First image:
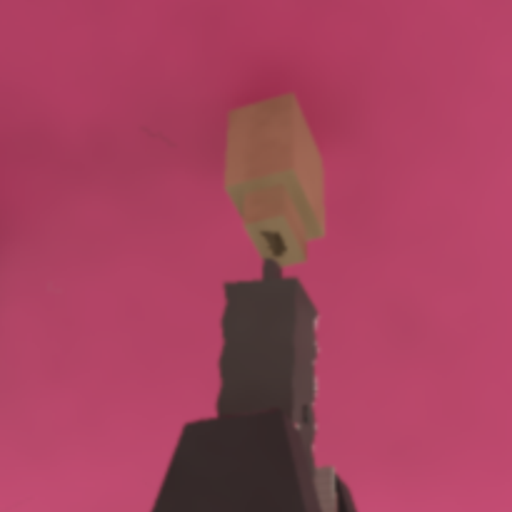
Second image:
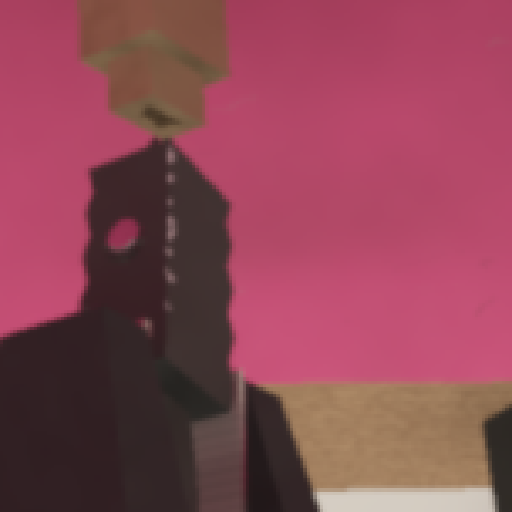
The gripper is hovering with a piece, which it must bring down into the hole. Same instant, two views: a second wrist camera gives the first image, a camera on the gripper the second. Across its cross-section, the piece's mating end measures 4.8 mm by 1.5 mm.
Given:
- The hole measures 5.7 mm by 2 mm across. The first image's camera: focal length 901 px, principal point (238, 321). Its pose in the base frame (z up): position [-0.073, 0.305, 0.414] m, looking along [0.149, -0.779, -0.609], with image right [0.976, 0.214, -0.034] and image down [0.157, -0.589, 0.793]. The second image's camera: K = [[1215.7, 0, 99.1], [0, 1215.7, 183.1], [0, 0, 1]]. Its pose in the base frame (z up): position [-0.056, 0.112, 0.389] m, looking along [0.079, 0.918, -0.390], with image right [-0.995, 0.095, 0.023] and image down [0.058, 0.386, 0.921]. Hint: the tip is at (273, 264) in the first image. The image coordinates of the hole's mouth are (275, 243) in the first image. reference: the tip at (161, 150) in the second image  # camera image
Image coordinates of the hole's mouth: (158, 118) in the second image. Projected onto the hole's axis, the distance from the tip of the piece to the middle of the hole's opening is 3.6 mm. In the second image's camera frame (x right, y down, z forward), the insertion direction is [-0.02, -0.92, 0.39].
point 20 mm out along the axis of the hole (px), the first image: (274, 371)
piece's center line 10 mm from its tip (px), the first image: (271, 338)
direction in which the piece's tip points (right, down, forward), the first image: [0.05, -0.93, 0.36]
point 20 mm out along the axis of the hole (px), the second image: (167, 310)
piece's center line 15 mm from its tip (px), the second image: (158, 276)
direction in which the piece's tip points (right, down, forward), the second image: [0.05, -0.78, 0.62]
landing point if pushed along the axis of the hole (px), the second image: (160, 117)
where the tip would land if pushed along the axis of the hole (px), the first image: (274, 243)
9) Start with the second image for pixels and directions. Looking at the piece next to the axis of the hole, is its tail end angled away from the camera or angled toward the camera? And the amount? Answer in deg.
toward, 16°
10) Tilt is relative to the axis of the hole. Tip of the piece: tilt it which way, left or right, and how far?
3° to the left
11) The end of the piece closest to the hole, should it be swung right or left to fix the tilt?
It should be swung left.
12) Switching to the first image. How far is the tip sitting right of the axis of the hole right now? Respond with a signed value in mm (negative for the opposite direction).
0
